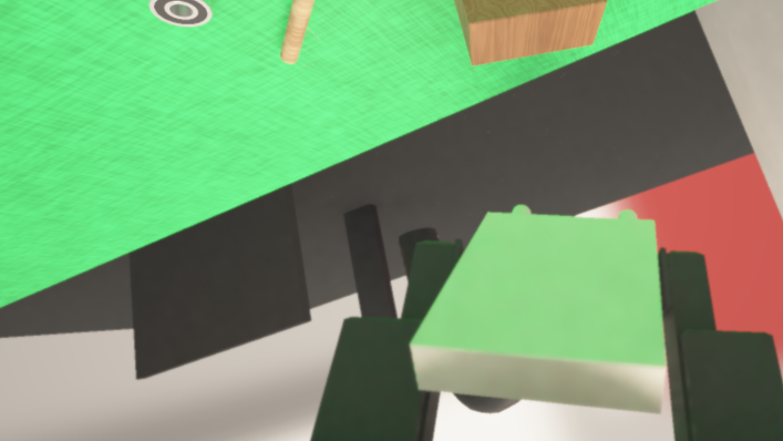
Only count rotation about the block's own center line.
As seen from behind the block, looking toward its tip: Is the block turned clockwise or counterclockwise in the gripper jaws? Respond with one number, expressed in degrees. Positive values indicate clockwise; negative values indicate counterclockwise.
-4
